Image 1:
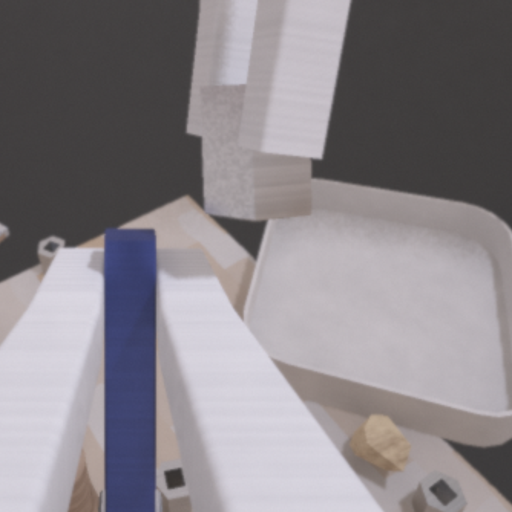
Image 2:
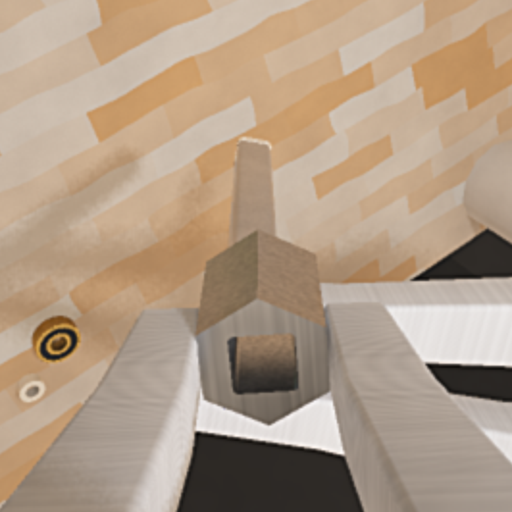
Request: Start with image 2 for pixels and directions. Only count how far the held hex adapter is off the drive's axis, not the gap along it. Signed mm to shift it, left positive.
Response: 2.5 mm
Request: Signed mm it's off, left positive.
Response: -2.5 mm
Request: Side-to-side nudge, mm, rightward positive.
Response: -2.5 mm
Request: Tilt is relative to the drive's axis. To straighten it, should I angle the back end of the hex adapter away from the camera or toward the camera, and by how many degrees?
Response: Toward the camera, 3 degrees
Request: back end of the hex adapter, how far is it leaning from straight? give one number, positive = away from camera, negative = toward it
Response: +3°
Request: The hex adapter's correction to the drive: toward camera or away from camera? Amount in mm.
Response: Away from camera, 24.3 mm.
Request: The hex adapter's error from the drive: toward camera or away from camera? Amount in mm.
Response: Toward camera, 24.3 mm.
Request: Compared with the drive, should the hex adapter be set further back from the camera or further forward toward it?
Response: Further back
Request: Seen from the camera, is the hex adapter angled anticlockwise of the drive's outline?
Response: Yes
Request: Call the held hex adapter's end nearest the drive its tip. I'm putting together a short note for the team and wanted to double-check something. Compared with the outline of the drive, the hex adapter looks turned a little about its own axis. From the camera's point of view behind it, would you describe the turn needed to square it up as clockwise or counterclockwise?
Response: Clockwise
